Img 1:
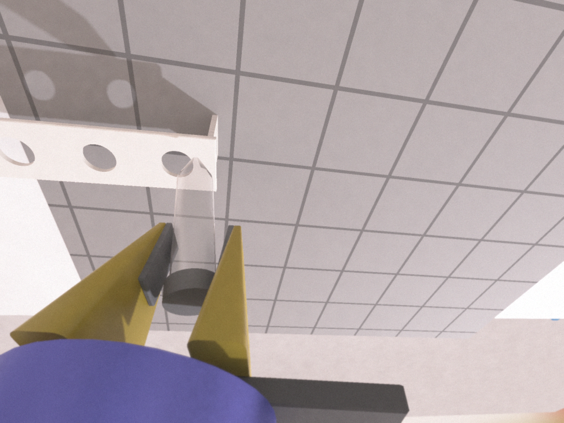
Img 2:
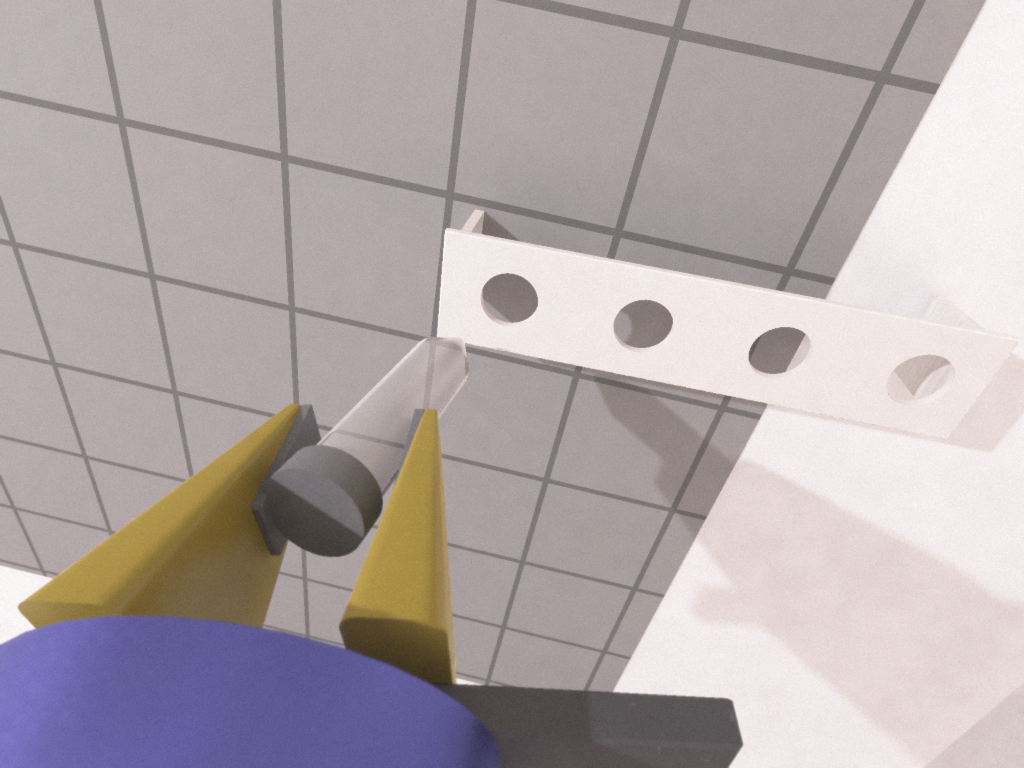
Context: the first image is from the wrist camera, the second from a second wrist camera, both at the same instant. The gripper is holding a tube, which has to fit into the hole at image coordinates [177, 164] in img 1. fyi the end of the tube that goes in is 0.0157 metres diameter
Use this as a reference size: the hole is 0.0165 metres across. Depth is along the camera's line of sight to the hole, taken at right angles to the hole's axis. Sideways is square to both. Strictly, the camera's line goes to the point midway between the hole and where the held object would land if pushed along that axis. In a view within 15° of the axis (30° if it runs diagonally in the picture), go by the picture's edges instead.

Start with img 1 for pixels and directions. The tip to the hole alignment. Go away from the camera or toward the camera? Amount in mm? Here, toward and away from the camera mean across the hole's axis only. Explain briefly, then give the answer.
Img 1: tip at (195, 160), hole at (177, 164)
Img 2: tip at (458, 343), hole at (509, 300)
Let g be the gap along the axis, d the offset away from img 1's camera, and s the offset to the right in img 1
s ≈ 7.9 mm
In img 1 it looks -4.7 mm out along the axis: 0.6 g + 0.8 d - 0.03 s = -4.7
In img 2 it looks 16.0 mm out along the axis: 0.44 g - 0.89 d - 0.1 s = 16.0
Solving: g = 10.7 mm, d = -13.6 mm
Final answer: 13.6 mm away
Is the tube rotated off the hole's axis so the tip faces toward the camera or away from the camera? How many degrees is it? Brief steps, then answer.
If it were straight, the tube would be seen about 35° from end-on
It's seen about 38° from end-on
Its back end leans 38 - 35 = 3° away from the camera, so its tip points toward the camera
Final answer: 3° toward
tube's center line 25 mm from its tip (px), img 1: (194, 197)
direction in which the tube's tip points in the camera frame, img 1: [-0.16, -0.74, 0.65]
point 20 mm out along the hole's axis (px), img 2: (497, 334)
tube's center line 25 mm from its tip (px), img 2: (423, 384)
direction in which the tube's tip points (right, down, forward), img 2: [0.25, -0.46, 0.85]
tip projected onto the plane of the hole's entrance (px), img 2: (466, 326)
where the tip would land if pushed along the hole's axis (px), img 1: (198, 148)
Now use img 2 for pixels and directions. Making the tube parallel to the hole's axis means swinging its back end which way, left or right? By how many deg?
8° right
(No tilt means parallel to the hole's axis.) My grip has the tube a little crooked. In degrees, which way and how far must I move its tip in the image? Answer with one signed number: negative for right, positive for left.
8°
